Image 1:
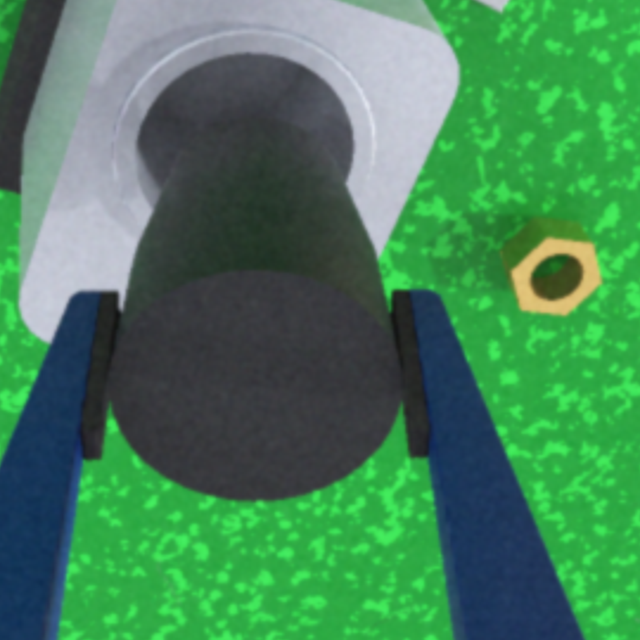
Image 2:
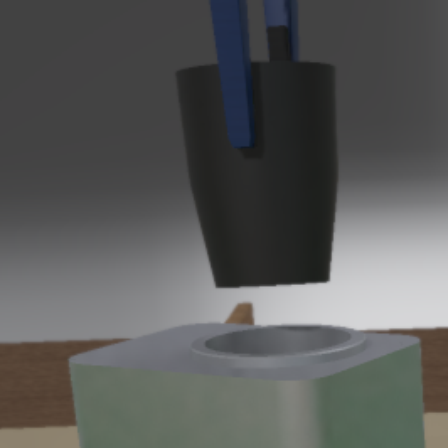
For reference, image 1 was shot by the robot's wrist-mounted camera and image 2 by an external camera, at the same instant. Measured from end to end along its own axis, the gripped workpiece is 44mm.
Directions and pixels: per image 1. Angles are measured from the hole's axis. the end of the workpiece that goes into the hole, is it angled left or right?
right

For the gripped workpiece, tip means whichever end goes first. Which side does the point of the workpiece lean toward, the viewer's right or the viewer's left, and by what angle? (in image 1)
The viewer's right, 7°
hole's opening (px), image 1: (245, 155)
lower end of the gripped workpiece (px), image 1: (255, 196)
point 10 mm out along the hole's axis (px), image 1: (254, 188)
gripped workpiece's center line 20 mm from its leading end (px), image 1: (255, 275)
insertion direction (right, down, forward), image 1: [-0.14, -0.54, 0.83]
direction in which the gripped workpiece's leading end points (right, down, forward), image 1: [-0.02, -0.57, 0.82]
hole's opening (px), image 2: (278, 339)
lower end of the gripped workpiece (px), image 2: (272, 285)
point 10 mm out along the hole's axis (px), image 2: (274, 293)
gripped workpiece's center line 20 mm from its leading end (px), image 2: (265, 189)
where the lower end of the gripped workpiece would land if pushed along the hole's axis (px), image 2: (277, 339)
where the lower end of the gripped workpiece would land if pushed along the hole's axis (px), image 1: (245, 157)
